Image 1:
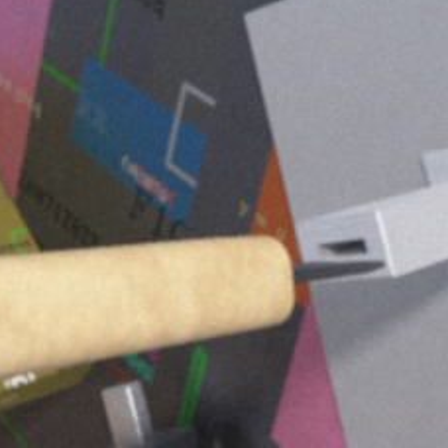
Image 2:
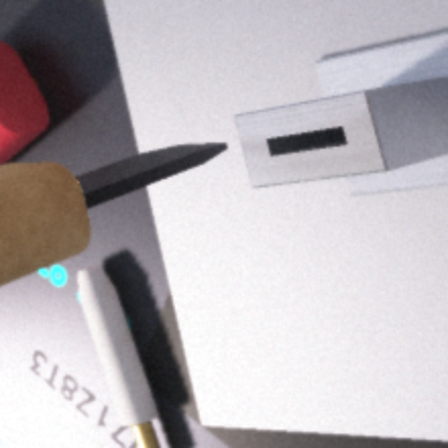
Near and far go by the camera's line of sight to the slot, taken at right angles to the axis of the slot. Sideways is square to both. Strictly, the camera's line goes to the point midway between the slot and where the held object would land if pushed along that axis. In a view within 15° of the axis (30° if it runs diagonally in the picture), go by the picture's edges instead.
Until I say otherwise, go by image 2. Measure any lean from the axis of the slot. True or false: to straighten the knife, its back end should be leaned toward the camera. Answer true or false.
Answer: true
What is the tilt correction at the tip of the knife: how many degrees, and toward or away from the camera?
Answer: 10.1° away from the camera
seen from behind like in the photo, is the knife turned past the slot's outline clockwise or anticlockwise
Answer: clockwise
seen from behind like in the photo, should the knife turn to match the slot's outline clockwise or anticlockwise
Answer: anticlockwise
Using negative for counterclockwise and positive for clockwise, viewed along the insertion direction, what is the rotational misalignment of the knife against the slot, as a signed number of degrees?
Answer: +5.0°
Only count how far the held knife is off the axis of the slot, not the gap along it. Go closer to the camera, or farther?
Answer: Closer.
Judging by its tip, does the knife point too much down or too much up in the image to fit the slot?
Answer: up
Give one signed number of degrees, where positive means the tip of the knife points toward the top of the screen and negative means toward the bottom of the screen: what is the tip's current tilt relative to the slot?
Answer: 6.1
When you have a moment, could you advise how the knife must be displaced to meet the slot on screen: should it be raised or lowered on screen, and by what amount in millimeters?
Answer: Lowered, 2.7 mm
